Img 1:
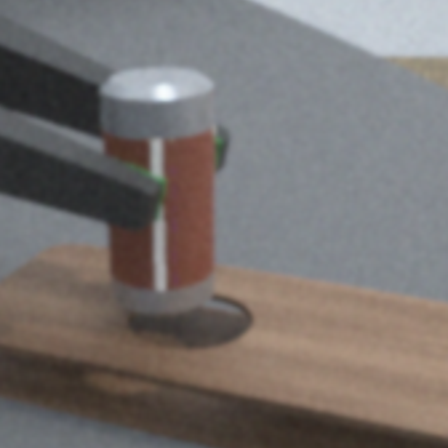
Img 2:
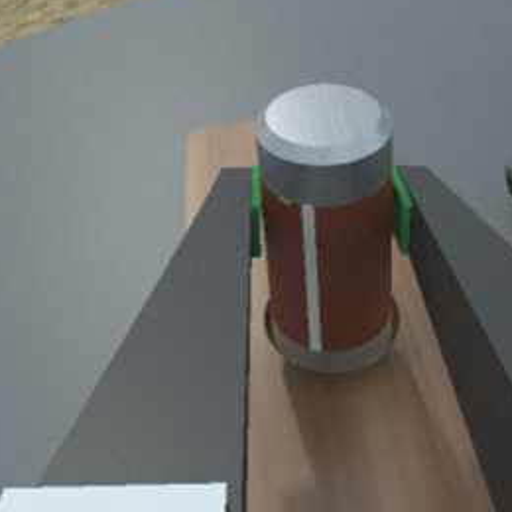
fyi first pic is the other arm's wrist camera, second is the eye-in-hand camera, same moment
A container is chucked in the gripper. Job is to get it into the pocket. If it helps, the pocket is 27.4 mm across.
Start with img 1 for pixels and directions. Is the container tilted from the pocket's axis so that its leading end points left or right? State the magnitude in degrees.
0 degrees
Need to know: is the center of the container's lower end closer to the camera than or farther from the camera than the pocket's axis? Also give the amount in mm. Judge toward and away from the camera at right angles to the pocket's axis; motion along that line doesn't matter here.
3.7 mm farther
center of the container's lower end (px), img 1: [163, 298]
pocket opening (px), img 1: [190, 319]
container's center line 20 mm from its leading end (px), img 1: [160, 213]
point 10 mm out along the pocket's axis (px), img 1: [189, 277]
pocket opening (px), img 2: [331, 314]
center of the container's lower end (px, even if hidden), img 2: [331, 330]
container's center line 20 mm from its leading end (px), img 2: [328, 250]
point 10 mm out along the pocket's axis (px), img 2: [329, 277]
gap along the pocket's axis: 3.3 mm
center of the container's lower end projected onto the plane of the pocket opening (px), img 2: [332, 342]
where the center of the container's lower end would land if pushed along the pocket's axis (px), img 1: [163, 312]
